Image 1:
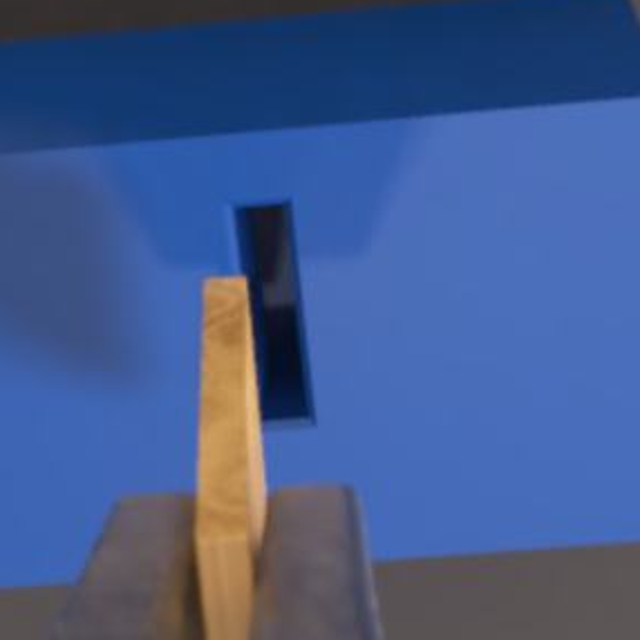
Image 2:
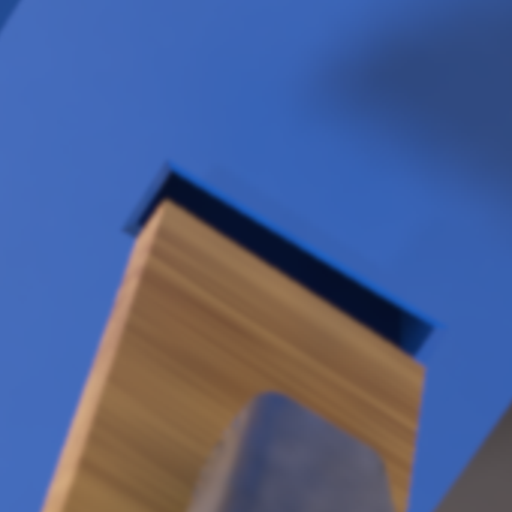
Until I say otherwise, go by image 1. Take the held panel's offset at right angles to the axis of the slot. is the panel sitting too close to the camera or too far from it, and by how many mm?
too far from the camera, 1.8 mm
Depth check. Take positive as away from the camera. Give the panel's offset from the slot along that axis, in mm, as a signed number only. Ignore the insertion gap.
+1.8
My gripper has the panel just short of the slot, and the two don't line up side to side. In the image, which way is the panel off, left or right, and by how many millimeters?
Left, 2.1 mm
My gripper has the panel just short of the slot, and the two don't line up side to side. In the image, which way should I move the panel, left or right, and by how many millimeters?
Right, 2.1 mm
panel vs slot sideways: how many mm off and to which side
2.1 mm, left
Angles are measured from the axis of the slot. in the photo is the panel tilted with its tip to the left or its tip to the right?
left
